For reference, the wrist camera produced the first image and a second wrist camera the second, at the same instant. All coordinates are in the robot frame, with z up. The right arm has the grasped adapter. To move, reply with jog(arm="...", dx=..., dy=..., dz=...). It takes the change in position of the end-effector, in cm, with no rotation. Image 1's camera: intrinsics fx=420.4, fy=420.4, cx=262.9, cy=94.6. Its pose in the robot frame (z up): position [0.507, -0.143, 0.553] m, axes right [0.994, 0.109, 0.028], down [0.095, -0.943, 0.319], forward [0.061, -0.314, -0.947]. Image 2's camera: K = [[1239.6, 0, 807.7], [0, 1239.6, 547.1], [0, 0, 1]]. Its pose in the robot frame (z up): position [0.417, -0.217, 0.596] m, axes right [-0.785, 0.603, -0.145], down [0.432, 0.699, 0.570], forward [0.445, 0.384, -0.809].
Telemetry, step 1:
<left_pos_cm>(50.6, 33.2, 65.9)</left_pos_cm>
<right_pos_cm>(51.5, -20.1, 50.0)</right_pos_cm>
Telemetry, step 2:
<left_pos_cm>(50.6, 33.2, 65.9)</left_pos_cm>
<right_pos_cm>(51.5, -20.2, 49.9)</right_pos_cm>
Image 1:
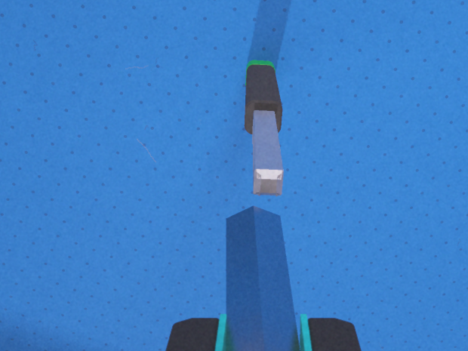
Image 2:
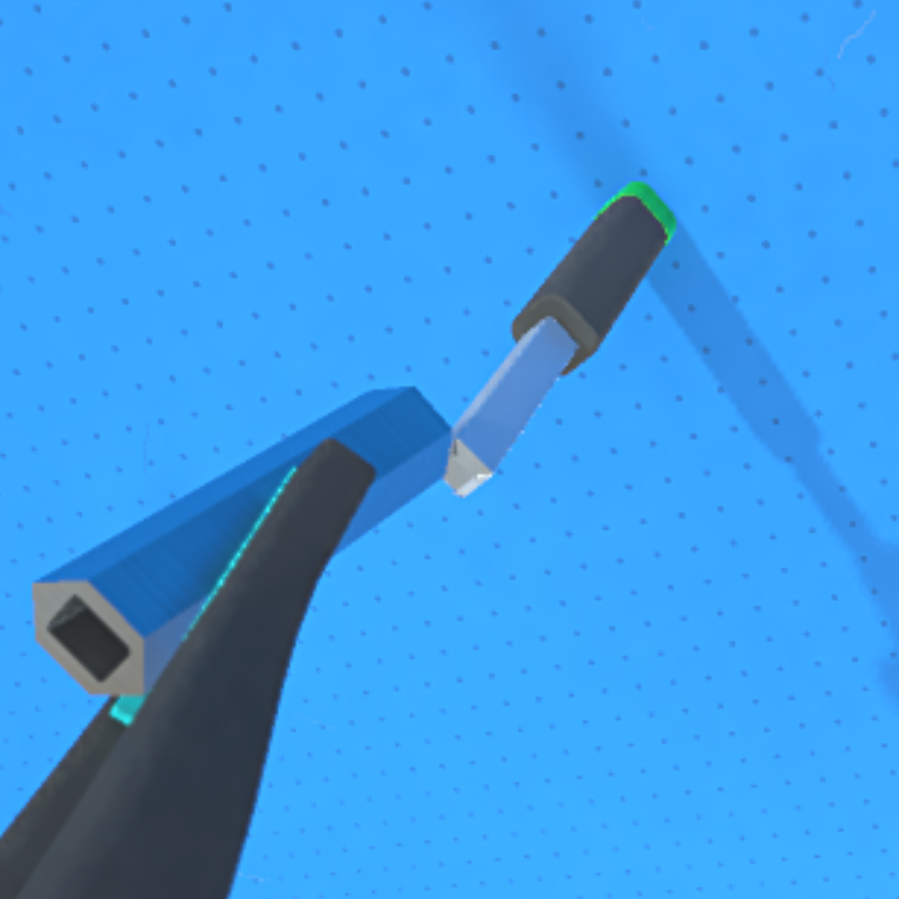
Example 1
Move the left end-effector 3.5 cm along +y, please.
jog(arm="left", dx=0.0, dy=3.5, dz=0.0)
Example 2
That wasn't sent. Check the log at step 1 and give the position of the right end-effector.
(51.5, -20.1, 50.0)
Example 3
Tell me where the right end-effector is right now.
(51.5, -20.2, 49.9)
